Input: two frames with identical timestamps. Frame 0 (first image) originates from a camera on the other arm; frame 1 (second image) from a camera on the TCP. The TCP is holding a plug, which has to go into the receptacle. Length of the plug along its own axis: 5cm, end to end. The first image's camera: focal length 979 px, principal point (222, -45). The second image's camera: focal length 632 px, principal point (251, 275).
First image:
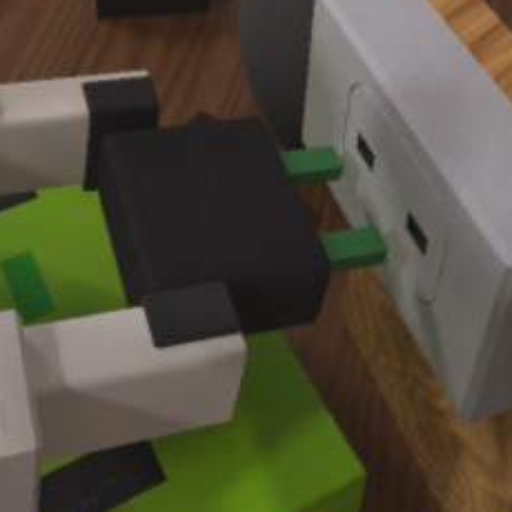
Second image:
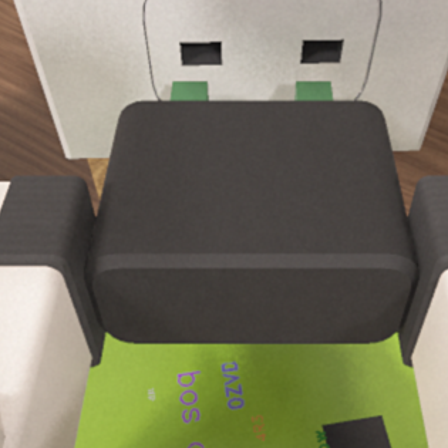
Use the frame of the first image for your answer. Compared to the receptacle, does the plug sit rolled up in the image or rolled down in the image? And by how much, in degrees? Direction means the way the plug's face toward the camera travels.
1° up
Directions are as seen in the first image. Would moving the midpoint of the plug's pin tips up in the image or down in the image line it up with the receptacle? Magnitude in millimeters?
0.2 mm up
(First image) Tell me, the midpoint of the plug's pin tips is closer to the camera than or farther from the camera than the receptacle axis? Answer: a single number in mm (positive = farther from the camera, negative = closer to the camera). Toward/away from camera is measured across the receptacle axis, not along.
3.9
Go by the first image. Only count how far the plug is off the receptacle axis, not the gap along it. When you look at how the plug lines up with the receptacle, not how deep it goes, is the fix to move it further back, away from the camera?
No
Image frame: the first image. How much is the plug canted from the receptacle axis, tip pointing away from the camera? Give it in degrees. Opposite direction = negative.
5
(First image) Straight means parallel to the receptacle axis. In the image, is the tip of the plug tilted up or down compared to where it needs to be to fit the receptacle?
down
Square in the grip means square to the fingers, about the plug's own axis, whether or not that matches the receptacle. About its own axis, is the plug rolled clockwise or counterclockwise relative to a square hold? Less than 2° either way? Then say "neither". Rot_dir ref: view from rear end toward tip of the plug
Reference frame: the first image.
neither
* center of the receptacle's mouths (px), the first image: (389, 191)
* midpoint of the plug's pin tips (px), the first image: (358, 201)
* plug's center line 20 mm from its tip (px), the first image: (268, 215)
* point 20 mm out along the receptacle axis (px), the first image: (299, 218)
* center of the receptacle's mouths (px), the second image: (261, 52)
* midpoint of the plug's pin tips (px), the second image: (251, 88)
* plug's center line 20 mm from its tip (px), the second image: (251, 160)
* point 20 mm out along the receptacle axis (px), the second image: (268, 132)
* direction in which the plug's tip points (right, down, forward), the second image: [0.00, -0.77, 0.64]
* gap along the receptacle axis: 5.7 mm
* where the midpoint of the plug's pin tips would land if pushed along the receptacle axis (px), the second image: (250, 67)
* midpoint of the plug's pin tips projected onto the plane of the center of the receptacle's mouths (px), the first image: (383, 194)
